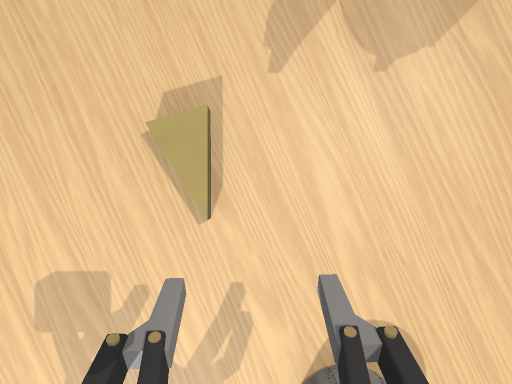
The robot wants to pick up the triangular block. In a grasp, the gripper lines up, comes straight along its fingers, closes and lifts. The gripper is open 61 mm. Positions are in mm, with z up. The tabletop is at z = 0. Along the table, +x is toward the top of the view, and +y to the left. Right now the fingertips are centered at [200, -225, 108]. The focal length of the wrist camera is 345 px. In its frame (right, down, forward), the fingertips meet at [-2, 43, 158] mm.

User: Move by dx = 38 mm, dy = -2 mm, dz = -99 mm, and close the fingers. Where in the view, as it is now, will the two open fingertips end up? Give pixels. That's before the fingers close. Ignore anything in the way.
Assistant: [213, 198] and [294, 197]

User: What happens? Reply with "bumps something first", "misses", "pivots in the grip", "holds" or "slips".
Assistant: bumps something first
